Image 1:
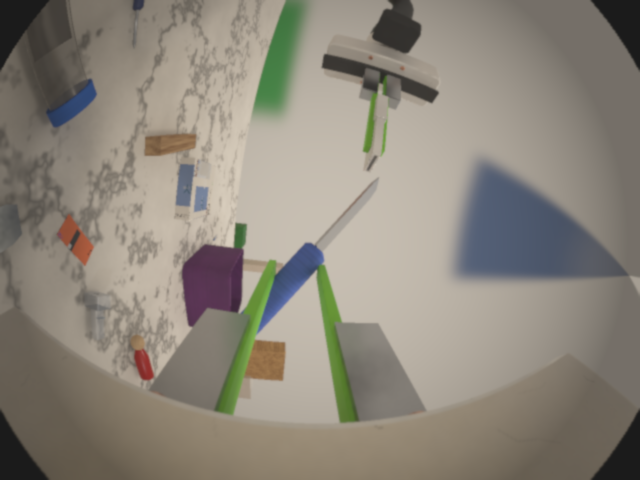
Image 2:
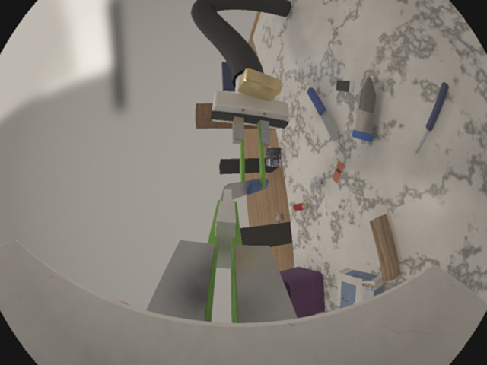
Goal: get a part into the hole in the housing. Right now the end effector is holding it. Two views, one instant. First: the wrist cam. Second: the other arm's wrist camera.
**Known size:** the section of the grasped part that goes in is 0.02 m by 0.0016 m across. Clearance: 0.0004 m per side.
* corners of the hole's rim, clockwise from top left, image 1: (374, 155), (377, 156), (368, 171), (365, 170)
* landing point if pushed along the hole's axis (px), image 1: (379, 163)
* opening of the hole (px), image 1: (371, 163)
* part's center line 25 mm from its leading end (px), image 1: (355, 207)
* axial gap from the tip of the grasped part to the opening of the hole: 17.4 mm
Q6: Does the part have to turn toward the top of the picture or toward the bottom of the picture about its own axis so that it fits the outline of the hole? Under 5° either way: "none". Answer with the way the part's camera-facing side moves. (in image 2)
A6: up
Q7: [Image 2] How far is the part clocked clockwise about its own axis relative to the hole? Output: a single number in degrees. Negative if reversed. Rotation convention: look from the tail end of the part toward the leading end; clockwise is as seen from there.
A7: -13
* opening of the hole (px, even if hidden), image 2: (227, 203)
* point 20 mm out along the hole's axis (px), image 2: (227, 196)
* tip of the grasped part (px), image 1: (377, 183)
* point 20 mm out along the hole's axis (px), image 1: (368, 186)
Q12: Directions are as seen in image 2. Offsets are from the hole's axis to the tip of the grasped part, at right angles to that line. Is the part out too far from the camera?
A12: No
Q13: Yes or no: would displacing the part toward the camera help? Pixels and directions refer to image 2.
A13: No
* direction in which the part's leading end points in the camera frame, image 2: [-0.41, 0.07, -0.91]
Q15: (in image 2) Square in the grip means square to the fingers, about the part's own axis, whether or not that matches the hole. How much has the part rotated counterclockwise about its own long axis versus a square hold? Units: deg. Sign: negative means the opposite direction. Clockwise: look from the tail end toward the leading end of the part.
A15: 15
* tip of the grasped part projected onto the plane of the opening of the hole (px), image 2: (220, 199)
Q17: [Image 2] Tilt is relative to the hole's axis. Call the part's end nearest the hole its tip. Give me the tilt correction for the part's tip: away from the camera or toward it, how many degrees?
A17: Away from the camera, 2°
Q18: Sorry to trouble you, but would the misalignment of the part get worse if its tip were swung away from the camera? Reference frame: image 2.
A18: No
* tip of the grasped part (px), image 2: (221, 194)
